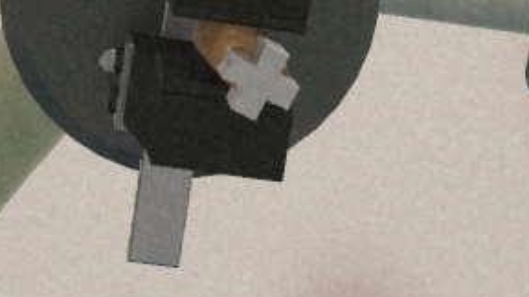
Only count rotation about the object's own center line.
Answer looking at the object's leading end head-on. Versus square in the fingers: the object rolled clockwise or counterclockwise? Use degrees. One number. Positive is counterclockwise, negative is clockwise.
-19
